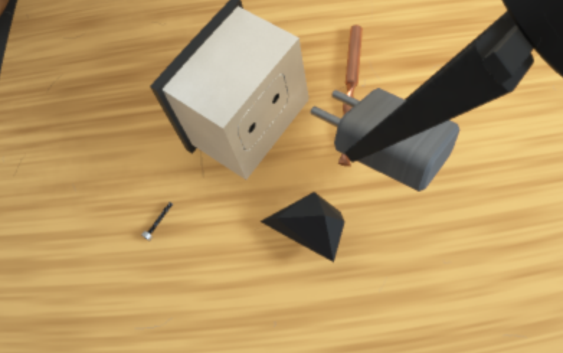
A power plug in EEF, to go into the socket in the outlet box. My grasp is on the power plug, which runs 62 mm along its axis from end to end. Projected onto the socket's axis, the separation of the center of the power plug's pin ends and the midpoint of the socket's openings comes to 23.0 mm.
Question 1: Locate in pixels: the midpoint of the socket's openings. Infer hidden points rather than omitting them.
(264, 113)
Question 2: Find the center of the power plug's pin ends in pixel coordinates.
(323, 101)
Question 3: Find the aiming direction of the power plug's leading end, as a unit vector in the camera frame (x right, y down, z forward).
[-0.87, -0.40, 0.29]
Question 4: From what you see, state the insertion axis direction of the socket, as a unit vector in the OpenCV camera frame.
[-0.85, -0.45, 0.27]
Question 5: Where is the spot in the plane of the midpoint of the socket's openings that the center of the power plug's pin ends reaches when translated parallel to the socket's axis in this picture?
(283, 79)
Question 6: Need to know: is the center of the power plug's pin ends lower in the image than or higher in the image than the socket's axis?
Higher
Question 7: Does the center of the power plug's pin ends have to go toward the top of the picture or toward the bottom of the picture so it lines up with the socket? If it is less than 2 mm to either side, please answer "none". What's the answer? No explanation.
Down
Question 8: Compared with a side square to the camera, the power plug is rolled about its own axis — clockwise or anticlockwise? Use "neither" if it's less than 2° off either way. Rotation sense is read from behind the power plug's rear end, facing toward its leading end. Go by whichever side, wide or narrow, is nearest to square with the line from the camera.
Anticlockwise
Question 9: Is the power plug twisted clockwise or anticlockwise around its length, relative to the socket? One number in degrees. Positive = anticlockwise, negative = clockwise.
-28
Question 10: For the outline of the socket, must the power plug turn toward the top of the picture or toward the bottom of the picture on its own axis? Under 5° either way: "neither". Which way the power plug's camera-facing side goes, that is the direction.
Down
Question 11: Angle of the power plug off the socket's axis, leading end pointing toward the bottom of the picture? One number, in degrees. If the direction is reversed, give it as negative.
+3
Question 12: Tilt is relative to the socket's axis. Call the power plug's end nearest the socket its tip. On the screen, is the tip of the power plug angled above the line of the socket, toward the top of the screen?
No
